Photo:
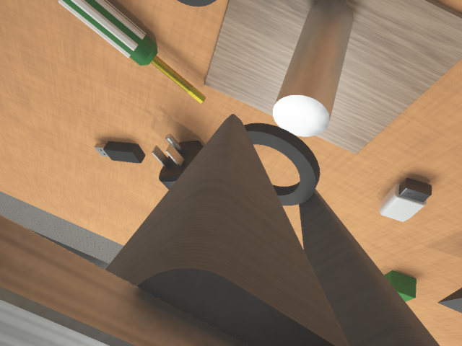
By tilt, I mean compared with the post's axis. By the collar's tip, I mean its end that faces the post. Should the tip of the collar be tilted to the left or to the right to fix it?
The tip should be tilted to the left.
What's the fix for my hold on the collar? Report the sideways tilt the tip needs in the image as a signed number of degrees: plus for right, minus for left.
-8.8°
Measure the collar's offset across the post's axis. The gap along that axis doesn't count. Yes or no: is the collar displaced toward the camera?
No
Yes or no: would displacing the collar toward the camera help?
Yes
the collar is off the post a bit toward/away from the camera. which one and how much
away, 15 mm
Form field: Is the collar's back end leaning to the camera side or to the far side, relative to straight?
The back end leans 5.4° to the camera side.
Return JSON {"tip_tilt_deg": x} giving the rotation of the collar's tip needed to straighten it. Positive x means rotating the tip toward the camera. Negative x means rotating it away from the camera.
{"tip_tilt_deg": 5.4}
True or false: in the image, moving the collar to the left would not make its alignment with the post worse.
False
